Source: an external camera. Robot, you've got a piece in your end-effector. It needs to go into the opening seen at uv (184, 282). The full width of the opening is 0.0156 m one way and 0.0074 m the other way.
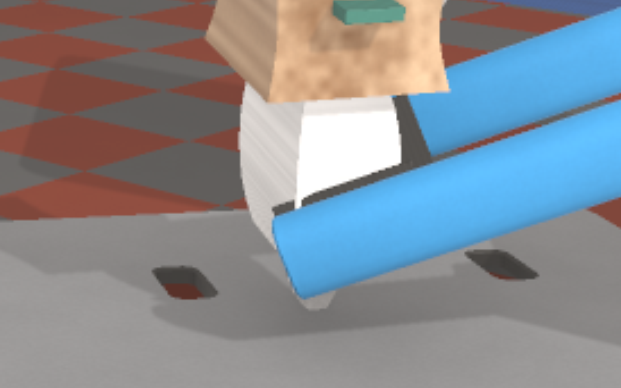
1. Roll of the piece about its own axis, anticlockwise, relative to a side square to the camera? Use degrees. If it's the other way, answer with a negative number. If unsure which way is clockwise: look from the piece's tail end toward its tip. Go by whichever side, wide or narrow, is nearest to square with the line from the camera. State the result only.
21

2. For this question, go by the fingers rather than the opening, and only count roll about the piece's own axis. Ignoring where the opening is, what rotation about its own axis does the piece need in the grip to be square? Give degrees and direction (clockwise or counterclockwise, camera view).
21° clockwise

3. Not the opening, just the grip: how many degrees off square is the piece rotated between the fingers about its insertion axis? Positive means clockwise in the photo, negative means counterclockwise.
-21°

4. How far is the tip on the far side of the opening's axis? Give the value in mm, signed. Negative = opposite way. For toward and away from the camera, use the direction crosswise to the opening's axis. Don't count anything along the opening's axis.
-10

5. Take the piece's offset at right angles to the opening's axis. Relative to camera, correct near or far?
Far

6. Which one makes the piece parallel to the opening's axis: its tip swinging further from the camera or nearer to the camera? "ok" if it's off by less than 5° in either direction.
nearer

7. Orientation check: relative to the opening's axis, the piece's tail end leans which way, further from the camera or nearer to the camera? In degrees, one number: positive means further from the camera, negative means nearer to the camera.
-6

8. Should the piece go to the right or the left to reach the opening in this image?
The left

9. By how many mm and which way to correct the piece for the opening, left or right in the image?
20 mm left

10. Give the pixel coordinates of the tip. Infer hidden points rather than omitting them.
[308, 297]

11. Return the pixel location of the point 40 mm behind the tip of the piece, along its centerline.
[322, 59]

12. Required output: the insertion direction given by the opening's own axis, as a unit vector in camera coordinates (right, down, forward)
[-0.03, 0.98, 0.21]

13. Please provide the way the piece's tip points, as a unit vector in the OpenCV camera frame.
[-0.02, 0.95, 0.32]

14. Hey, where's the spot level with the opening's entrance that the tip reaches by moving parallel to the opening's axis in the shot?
[308, 309]
